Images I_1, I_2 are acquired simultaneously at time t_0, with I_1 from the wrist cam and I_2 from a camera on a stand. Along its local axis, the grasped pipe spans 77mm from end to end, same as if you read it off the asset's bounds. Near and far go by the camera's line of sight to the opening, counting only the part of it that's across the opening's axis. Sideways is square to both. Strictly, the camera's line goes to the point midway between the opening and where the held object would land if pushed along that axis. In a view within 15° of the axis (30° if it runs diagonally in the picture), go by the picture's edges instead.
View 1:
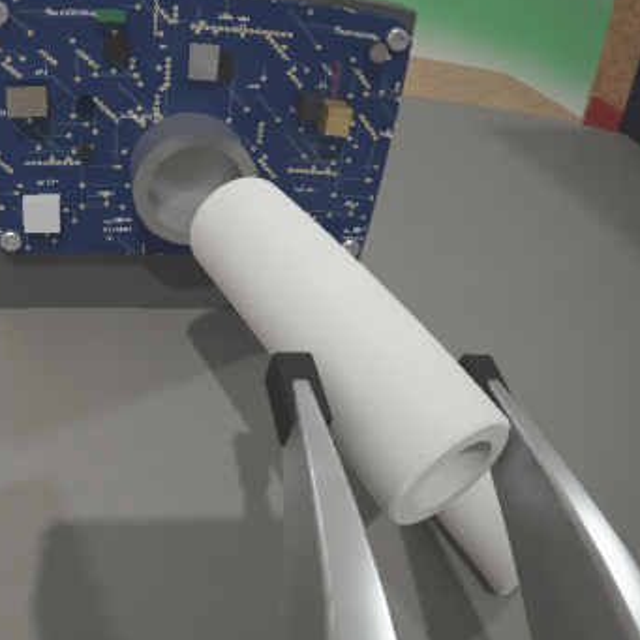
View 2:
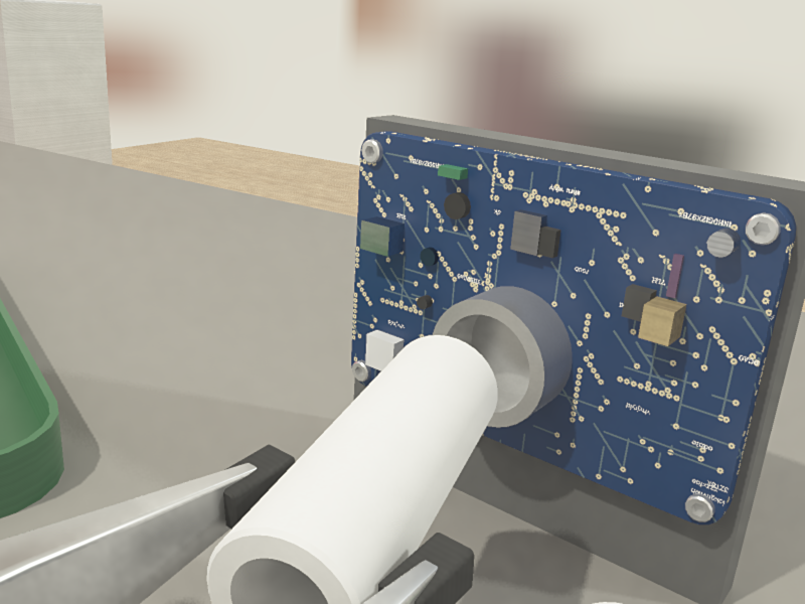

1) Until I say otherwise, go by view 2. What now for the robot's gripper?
Tilt the grasped pipe's rear end 12° up in the image and 13° away from the camera, pivoting on its tip. Move the grasped pipe 7 mm away from the camera. Then guide it straight in.
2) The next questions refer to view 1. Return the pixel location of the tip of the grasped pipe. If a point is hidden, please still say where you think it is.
(239, 226)
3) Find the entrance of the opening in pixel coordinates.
(197, 191)
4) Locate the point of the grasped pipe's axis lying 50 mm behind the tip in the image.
(366, 367)
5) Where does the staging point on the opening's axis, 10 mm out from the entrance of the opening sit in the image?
(202, 208)
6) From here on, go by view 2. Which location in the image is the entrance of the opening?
(484, 364)
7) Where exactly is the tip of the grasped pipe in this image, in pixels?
(443, 387)
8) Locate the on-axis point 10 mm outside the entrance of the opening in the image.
(463, 375)
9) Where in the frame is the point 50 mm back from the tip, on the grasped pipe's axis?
(355, 506)
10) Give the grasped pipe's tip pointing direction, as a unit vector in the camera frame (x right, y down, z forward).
[0.35, -0.32, 0.88]
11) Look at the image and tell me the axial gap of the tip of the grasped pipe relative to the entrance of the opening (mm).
27 mm
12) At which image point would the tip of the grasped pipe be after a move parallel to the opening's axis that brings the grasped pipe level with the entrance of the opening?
(504, 353)
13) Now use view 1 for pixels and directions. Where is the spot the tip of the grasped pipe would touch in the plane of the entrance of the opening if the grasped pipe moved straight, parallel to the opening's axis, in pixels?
(218, 176)
